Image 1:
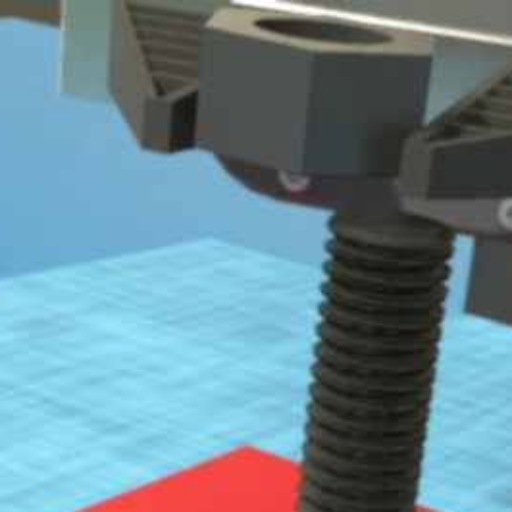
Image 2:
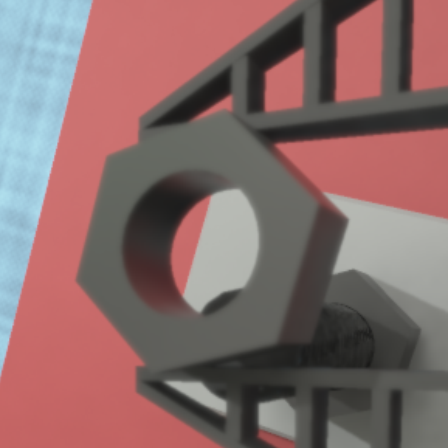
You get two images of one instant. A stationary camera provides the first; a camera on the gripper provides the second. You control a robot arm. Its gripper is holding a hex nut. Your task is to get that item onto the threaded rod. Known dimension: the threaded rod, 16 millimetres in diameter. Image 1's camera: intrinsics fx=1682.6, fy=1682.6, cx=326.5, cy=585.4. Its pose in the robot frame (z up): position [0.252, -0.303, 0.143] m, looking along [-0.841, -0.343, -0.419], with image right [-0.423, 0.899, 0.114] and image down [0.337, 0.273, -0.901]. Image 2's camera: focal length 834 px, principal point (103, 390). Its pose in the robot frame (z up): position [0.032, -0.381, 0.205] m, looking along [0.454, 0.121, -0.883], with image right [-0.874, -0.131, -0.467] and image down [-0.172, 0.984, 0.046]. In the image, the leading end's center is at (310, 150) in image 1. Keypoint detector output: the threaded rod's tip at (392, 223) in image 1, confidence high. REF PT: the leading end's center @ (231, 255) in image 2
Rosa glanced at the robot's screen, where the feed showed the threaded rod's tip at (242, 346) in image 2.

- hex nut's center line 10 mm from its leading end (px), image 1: (319, 63)
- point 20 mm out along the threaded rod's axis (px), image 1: (415, 48)
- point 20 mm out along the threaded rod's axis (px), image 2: (184, 346)
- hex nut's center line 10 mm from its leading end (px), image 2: (200, 248)
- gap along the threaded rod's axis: 6.6 mm
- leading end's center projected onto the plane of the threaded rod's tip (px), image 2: (248, 260)
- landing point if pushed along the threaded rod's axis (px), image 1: (304, 205)
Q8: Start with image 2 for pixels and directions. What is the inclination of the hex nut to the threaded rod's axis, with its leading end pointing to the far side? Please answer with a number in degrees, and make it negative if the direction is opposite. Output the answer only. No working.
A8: -1
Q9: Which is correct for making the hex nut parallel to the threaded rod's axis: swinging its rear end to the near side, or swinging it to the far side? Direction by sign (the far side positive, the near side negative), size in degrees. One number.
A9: -1
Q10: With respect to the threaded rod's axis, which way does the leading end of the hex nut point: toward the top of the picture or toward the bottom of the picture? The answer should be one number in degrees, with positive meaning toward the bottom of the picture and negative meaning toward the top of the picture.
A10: -1
